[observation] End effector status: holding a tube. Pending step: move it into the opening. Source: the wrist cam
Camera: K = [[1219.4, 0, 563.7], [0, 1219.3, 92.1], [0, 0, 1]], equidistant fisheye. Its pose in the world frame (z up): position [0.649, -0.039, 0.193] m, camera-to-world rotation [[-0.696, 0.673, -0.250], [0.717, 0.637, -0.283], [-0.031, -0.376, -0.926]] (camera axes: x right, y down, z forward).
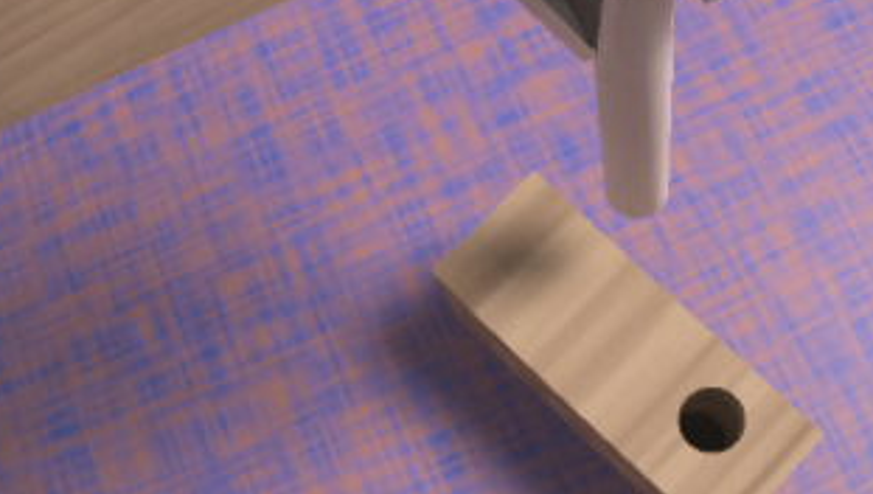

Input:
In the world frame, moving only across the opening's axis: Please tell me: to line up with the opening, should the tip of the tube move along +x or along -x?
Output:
+x
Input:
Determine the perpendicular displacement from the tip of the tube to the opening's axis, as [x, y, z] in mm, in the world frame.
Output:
[13.2, 29.7, 0.0]
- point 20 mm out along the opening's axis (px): [724, 403]
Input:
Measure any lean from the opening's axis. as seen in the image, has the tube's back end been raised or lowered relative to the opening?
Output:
it's been raised.
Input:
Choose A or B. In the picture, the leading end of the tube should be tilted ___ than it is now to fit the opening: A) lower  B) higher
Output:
B
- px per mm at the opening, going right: 6.3
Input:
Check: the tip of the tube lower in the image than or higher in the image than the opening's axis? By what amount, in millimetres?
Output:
30.2 mm higher
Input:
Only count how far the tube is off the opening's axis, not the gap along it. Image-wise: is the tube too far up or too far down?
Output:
Too far up
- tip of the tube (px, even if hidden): [636, 192]
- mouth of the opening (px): [712, 420]
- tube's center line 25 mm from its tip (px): [634, 118]
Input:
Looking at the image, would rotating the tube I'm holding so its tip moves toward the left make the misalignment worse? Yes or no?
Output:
No
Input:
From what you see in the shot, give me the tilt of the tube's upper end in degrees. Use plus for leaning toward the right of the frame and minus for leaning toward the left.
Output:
-2.1°
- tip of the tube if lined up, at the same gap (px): [728, 398]
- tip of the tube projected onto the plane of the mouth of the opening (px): [632, 238]
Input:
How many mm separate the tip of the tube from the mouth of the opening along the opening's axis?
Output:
Unclear when looking along the axis: about 22 to 42 mm. A look from the side would settle it.
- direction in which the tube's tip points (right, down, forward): [0.07, 0.44, 0.89]
